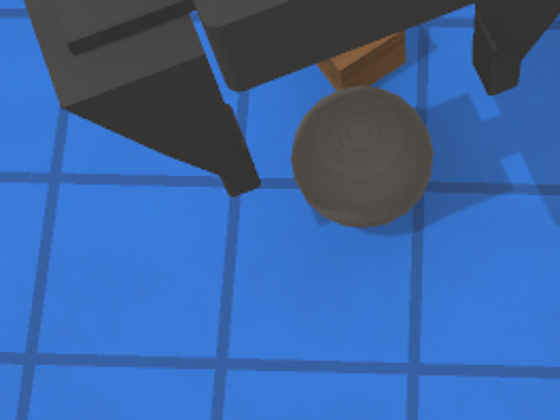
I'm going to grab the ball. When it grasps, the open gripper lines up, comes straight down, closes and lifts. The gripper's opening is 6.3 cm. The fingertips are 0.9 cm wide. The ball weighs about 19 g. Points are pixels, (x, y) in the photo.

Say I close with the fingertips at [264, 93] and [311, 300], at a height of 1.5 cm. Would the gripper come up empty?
Yes
